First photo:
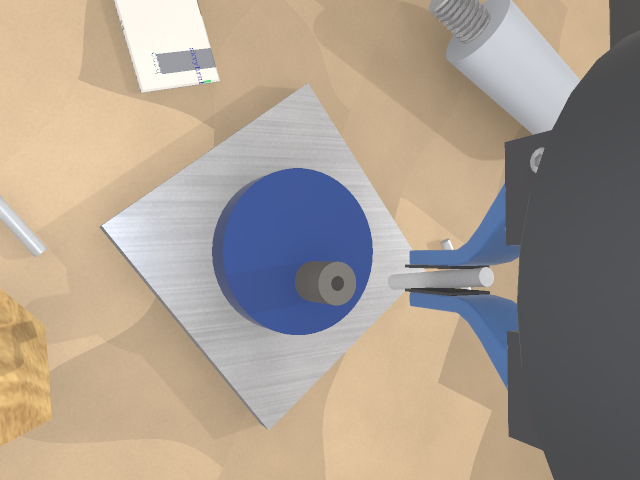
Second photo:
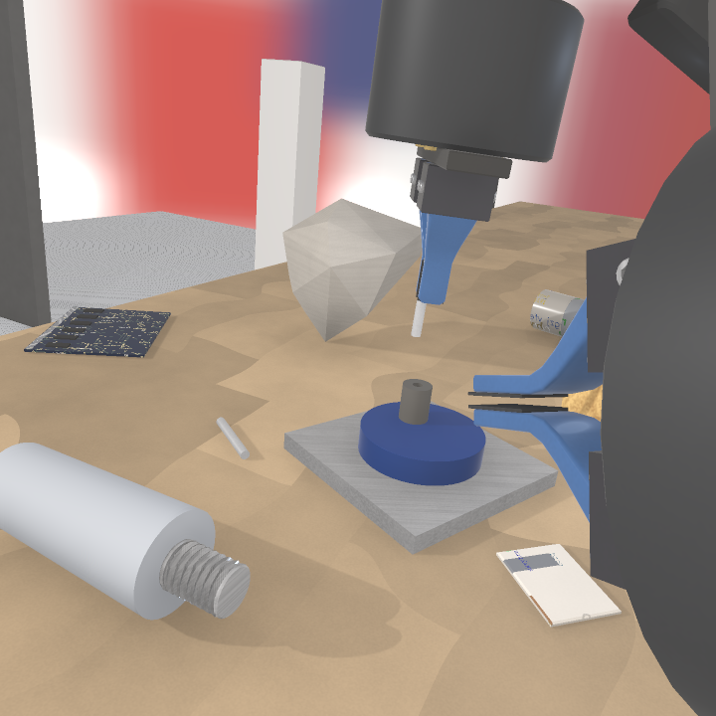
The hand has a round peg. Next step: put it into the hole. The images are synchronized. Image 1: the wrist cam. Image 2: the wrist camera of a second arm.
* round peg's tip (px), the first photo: (394,282)
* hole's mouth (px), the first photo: (337,283)
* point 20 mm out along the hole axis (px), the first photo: (374,286)
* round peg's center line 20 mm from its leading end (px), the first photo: (442,279)
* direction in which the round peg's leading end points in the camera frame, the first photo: [-0.44, 0.10, 0.89]
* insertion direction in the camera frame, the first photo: [-0.47, 0.03, 0.88]
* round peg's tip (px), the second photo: (415,335)
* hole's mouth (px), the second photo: (417,384)
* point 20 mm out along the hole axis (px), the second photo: (423,343)
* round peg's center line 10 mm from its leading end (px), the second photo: (419,313)
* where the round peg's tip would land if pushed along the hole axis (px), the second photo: (409,385)
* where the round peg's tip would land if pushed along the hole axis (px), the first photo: (348,278)

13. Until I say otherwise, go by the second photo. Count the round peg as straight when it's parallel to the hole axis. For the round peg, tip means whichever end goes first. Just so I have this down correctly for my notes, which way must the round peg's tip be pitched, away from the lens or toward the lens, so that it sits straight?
Toward

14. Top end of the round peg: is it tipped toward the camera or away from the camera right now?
toward

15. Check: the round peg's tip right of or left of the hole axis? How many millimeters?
3.8 mm left

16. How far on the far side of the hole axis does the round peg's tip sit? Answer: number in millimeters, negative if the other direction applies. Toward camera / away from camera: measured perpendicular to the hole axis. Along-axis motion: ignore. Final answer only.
-2.0

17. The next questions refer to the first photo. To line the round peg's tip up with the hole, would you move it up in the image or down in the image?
down

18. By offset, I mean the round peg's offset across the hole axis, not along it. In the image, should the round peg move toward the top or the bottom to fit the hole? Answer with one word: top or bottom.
bottom
